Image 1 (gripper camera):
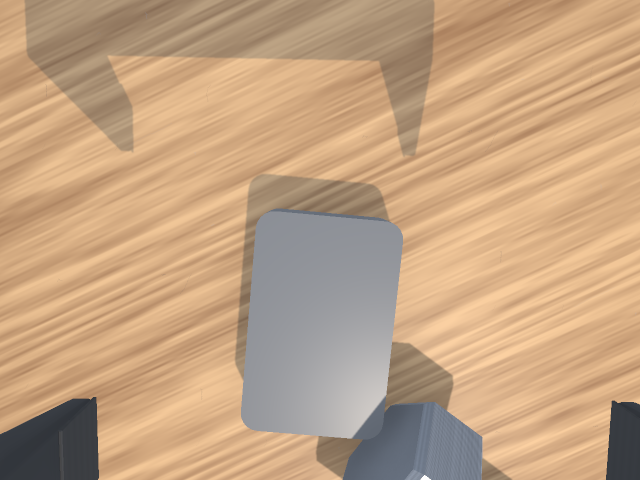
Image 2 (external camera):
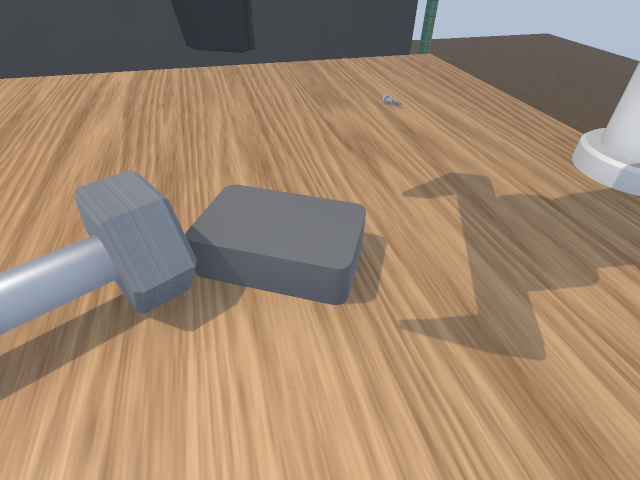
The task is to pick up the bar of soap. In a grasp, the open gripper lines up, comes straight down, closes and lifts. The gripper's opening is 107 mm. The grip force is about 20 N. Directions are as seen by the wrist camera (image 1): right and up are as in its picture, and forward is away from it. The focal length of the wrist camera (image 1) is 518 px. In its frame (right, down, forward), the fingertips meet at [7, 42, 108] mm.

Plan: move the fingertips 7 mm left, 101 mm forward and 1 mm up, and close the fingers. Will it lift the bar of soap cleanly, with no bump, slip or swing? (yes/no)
no
